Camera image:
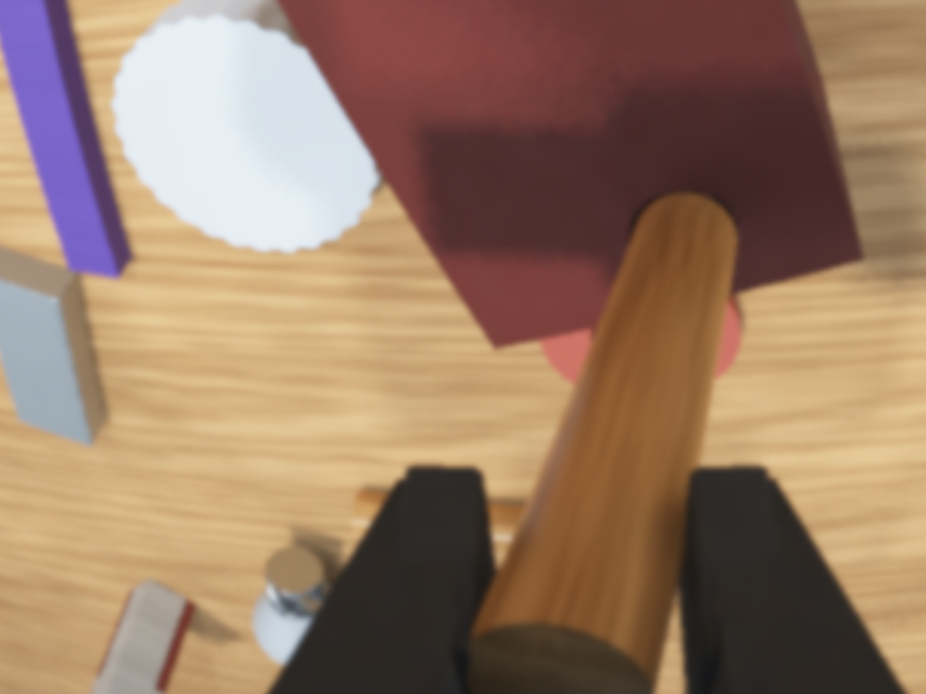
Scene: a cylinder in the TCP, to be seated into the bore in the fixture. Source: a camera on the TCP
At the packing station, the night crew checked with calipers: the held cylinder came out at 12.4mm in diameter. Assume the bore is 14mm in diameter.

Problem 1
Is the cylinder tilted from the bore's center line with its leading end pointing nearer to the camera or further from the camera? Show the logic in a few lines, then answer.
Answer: If it were straight, the cylinder would be seen about 42° from end-on
It's seen about 26° from end-on
Its back end leans 42 - 26 = 16° nearer to the camera, so its leading end points further from the camera
=> Further
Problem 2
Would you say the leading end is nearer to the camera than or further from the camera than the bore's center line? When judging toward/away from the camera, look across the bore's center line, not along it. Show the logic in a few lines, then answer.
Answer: Leading end at (685, 240), bore at (684, 235)
Gap along the axis ≈ 5.8 mm
Pushed straight in, it lands at (685, 209)
Its miss has a component of 26.3 px nearer to the camera
Scale that way ≈ 5.94 px/mm
Offset = 26.3 / 5.94 = 4.4 mm
=> Nearer
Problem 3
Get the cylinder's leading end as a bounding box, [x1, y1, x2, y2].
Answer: [635, 193, 736, 284]
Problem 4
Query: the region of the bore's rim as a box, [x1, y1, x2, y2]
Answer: [629, 193, 738, 274]
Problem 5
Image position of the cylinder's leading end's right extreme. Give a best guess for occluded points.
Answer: (736, 241)
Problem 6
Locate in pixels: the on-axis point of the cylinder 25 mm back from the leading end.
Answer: (657, 345)
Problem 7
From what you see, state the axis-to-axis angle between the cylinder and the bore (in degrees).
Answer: 18
